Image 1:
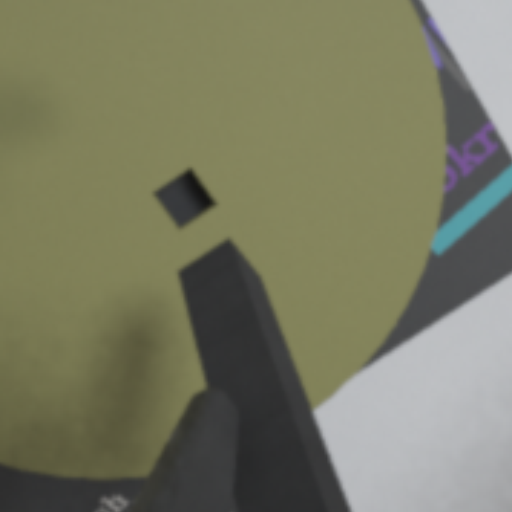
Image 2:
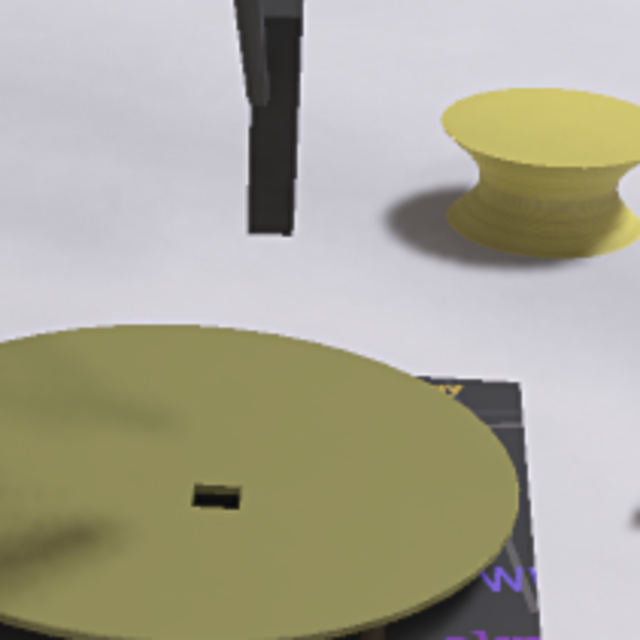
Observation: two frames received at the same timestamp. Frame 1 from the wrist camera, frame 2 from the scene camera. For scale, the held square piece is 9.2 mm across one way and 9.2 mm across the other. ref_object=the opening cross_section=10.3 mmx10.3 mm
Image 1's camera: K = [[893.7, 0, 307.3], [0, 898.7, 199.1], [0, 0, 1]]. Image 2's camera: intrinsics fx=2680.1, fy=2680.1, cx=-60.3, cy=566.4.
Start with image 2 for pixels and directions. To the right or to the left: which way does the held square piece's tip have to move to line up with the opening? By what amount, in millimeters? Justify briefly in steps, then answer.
Tip at (271, 221), opening at (216, 496)
Gap along the axis ≈ 62.5 mm
Pushed straight in, it lands at (254, 495)
Its miss has a component of 38.0 px to the right
Scale that way ≈ 4.72 px/mm
Offset = 38.0 / 4.72 = 8.1 mm
Answer: 8.1 mm left
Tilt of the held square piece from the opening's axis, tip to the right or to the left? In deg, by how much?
1° right
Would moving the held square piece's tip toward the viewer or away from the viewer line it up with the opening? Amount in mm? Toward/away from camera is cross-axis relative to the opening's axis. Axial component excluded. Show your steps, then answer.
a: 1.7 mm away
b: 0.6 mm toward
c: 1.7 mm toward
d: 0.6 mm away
Image 2: tip at (271, 221), opening at (216, 496)
Image 1: tip at (219, 272), opening at (185, 199)
Let g be the gap along the axis, d the offset away from image 2's camera, and s the offset to the right in image 2
s ≈ 8.0 mm
In image 2 it looks 55.9 mm out along the axis: 0.88 g + 0.47 d = 55.9
In image 1 it looks 10.9 mm out along the axis: 0.27 g - 0.76 d - 0.59 s = 10.9
Solving: g = 62.6 mm, d = 1.7 mm
Answer: c
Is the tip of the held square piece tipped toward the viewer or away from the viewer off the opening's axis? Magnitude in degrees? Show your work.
If it were straight, the held square piece would be seen about 68° from end-on
It's seen about 51° from end-on
Its rear end leans 68 - 51 = 17° toward the viewer, so its tip points away from the viewer
Answer: 17° away
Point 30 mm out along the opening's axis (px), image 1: (184, 243)
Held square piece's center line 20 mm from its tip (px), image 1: (247, 359)
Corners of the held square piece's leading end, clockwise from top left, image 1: (176, 269), (228, 235), (260, 275), (210, 308)
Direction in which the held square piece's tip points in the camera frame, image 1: [-0.26, -0.50, 0.83]
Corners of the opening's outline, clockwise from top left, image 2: (194, 483), (242, 487), (239, 509), (190, 506)
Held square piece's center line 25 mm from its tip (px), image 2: (274, 121)
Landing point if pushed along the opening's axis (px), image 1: (210, 171)
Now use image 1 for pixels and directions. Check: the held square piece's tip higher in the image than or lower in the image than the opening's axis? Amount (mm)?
5.9 mm higher
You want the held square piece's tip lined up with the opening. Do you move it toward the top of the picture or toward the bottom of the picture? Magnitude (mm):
5.9 mm down
